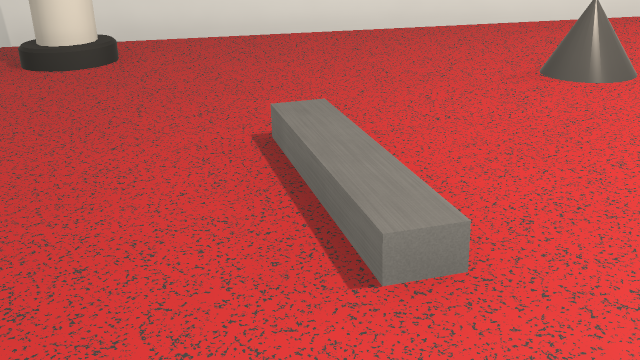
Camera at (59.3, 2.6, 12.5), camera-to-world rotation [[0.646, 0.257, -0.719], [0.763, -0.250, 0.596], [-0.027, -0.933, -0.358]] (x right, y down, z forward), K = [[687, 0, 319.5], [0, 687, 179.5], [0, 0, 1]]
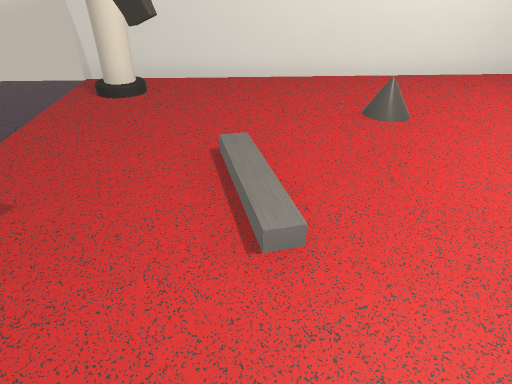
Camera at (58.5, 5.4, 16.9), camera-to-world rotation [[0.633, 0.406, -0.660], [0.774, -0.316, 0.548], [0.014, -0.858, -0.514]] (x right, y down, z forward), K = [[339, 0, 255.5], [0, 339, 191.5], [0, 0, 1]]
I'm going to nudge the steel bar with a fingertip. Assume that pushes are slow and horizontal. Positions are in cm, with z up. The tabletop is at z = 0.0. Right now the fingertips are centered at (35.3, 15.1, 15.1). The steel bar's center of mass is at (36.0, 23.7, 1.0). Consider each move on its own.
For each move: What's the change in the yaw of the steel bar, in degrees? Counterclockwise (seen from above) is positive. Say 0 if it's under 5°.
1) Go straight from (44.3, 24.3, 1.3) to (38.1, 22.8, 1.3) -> -18
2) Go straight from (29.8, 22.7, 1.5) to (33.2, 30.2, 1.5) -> -36
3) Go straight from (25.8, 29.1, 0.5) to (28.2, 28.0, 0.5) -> 0
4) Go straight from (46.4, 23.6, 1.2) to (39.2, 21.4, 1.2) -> -22
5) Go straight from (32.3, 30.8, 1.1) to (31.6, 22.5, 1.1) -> 31
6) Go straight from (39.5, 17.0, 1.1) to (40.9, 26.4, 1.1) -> 36
